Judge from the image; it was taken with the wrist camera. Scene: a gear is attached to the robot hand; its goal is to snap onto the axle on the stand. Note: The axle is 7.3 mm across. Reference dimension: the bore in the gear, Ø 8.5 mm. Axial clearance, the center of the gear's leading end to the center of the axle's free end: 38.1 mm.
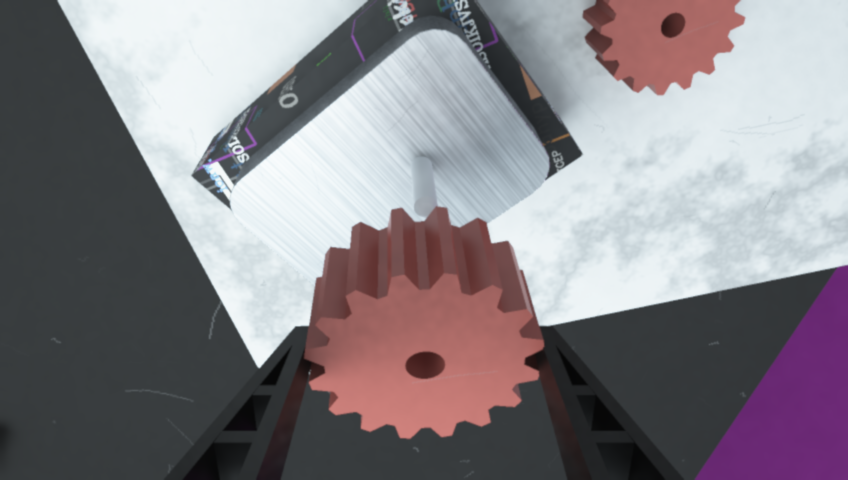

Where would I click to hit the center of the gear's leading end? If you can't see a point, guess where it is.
[420, 293]
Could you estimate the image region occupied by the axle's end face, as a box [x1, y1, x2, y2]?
[418, 202, 433, 215]
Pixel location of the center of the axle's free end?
[426, 209]
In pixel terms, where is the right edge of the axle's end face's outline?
[433, 208]
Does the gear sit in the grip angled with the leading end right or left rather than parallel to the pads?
left
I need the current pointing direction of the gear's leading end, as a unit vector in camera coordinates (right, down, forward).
[-0.05, -0.59, 0.81]
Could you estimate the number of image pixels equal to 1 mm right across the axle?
3.4
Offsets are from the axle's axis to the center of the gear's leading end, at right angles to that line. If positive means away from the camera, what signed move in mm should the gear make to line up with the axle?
-0.7 mm
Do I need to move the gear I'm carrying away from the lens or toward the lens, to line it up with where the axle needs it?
I need to move it toward the lens.
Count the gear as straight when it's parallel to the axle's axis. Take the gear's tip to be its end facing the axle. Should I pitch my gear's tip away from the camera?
Yes.
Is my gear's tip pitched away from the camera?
No.
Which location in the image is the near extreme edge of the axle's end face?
[425, 202]
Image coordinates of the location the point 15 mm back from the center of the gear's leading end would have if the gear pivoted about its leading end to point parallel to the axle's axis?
[423, 335]
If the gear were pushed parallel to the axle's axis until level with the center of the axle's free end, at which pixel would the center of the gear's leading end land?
[414, 212]
